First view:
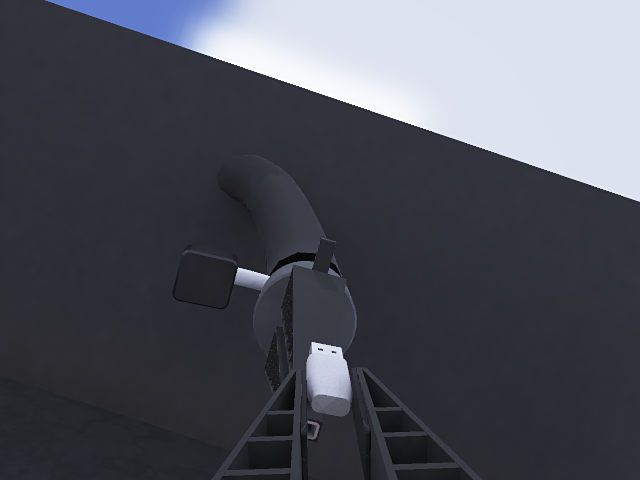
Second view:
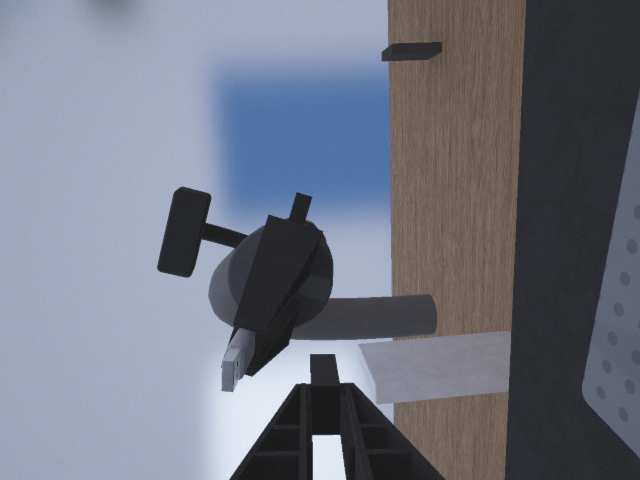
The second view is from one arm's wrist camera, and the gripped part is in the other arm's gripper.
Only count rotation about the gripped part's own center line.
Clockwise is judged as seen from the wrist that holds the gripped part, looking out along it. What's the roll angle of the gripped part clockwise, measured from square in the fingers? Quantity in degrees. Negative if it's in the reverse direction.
13

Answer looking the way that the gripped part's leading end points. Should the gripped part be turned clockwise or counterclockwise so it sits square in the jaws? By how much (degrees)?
counterclockwise, 13 degrees
